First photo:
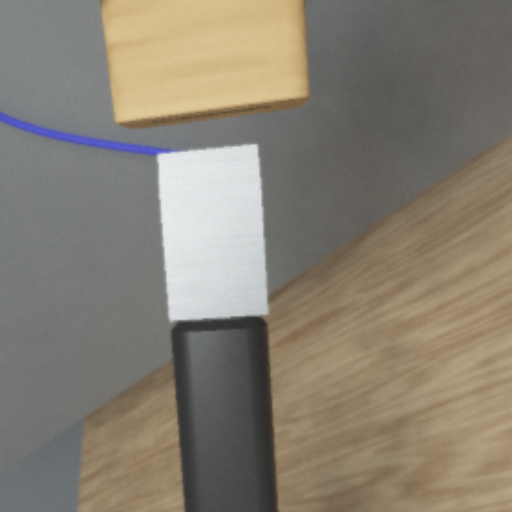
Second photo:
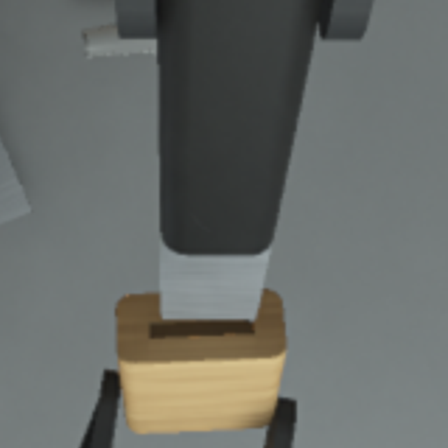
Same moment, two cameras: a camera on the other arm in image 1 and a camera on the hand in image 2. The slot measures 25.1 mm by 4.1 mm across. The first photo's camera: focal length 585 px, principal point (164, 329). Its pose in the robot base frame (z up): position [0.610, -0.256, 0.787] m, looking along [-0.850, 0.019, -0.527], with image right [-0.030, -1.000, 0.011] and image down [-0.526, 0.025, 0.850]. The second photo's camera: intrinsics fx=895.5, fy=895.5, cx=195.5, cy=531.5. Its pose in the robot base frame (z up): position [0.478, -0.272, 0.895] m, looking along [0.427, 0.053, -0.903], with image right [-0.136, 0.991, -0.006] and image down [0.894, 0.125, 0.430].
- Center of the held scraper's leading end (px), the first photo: (207, 149)
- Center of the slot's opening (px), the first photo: (210, 114)
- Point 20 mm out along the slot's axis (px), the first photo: (218, 207)
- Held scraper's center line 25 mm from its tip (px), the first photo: (214, 264)
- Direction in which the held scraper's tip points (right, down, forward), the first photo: [-0.08, -0.99, -0.13]
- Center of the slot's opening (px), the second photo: (201, 328)
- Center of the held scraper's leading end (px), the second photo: (208, 318)
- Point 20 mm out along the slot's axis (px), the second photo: (203, 277)
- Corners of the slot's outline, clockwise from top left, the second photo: (149, 322), (253, 318), (254, 333), (149, 337)
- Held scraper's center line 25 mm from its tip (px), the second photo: (213, 261)
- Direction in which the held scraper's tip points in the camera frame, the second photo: [-0.03, 0.24, 0.97]
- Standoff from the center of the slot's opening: 7.3 mm
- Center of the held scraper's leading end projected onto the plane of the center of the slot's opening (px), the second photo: (207, 335)
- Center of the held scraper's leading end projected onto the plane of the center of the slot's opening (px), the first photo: (204, 114)
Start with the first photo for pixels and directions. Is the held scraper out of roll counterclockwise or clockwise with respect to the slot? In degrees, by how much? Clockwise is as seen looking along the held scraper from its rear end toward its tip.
Clockwise, 3°
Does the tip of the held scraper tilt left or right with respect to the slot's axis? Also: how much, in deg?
Right, 1°
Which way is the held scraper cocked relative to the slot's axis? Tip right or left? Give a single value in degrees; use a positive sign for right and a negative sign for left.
1
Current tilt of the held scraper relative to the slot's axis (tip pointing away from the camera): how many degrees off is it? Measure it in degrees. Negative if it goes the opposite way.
6
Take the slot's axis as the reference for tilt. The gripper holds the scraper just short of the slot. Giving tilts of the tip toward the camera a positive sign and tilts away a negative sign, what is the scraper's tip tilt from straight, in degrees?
-6°
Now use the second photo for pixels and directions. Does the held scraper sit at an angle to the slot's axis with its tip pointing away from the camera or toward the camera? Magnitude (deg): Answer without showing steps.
Away, 6°
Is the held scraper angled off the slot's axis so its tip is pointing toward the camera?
No
